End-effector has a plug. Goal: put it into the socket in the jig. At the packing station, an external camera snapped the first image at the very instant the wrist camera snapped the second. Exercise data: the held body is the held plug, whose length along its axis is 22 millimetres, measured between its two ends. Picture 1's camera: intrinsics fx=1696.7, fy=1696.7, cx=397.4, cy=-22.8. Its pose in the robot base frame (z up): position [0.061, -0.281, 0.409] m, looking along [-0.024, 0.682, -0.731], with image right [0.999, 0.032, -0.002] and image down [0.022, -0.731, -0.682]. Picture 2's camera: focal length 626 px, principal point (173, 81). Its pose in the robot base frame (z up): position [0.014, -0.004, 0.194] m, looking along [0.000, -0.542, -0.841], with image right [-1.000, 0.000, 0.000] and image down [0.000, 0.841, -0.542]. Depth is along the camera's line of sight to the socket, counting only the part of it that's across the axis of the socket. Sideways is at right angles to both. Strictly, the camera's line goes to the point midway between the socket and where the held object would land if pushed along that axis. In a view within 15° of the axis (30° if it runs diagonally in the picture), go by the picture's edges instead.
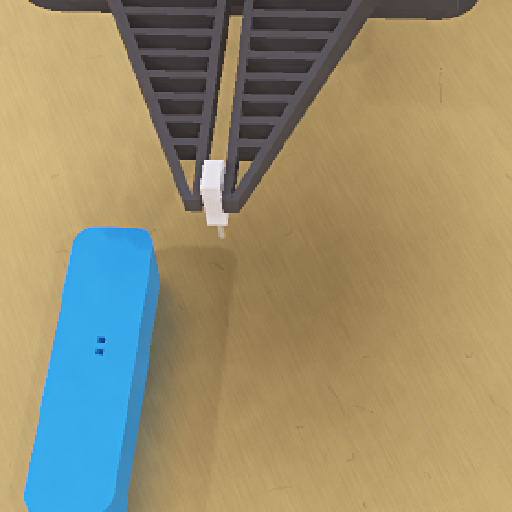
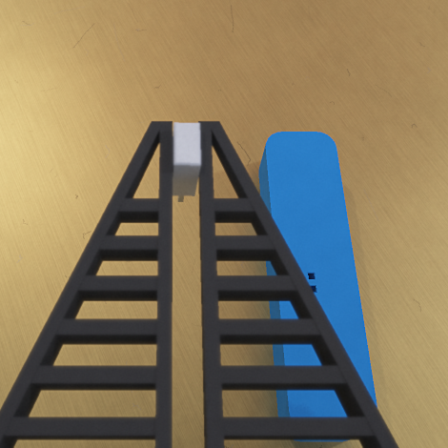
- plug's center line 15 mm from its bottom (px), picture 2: (184, 159)
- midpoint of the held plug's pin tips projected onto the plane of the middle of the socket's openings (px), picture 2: (178, 273)
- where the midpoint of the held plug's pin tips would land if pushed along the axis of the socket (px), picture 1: (240, 357)
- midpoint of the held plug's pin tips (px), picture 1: (223, 230)
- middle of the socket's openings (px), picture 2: (312, 282)
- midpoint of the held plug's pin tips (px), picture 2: (180, 191)
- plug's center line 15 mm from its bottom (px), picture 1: (215, 191)
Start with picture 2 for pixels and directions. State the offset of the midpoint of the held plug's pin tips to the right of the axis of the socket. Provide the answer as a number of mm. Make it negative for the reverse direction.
-35
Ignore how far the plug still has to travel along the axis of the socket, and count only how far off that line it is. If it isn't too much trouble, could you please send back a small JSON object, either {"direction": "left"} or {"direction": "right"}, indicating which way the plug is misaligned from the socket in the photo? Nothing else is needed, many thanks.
{"direction": "left"}
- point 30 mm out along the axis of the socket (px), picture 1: (85, 282)
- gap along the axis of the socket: 58 mm
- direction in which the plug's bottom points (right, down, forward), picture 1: [0.04, 0.70, 0.72]
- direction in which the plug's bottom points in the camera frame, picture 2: [-0.04, 0.53, 0.85]
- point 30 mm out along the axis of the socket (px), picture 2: (335, 247)
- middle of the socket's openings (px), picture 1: (100, 345)
